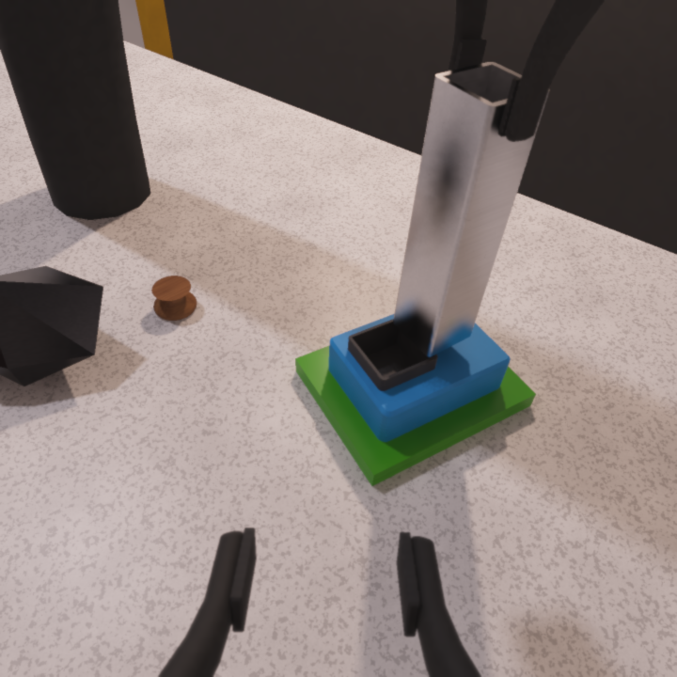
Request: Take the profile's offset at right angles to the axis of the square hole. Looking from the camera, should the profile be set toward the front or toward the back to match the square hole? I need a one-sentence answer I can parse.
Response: It should be set toward the front.

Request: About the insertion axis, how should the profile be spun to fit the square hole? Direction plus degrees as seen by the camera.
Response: CW 5°

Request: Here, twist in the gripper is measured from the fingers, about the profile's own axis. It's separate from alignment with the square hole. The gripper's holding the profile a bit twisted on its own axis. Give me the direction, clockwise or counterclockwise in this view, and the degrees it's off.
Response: Counterclockwise, 14°

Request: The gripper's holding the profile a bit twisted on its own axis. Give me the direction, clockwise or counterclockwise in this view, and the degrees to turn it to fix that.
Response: Clockwise, 14°

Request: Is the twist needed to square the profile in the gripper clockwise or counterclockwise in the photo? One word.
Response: clockwise

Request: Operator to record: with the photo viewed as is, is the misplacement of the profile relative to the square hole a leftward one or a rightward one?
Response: Rightward

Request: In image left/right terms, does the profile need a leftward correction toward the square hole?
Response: Yes
